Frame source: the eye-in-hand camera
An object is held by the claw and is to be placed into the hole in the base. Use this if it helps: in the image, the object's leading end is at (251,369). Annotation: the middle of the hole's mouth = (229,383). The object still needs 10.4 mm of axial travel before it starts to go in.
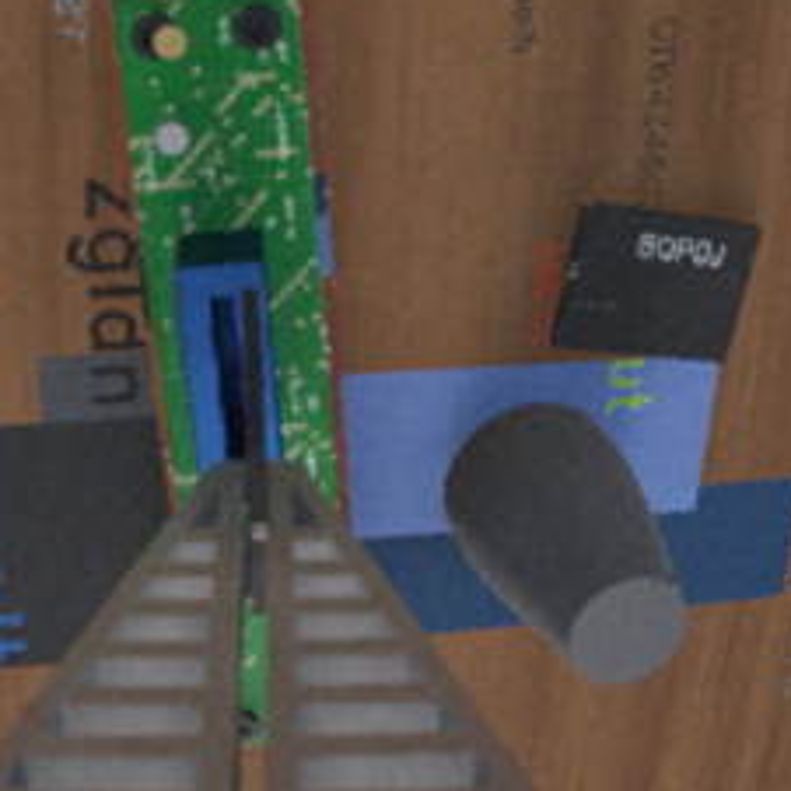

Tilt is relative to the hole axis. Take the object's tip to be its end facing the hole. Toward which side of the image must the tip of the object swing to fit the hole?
Right

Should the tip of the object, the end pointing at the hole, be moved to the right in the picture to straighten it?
Yes

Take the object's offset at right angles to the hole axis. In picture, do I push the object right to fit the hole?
No

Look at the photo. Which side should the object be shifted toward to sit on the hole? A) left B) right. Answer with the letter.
A

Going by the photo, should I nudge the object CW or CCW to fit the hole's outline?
Nudge it 4° CCW.

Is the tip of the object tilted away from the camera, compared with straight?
No

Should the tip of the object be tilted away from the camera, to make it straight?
Yes

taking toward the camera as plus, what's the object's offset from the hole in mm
+7.2 mm

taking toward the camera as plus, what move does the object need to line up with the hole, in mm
-7.2 mm

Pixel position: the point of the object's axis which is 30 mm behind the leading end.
(258,523)

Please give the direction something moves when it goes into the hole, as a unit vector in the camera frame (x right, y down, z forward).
[0.01, -0.44, 0.90]

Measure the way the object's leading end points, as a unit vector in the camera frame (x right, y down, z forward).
[-0.03, -0.56, 0.83]

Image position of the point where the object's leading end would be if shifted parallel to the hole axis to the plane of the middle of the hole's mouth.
(252,335)

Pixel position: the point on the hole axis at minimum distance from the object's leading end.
(227,419)

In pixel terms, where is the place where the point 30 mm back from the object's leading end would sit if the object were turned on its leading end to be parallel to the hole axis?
(248,490)
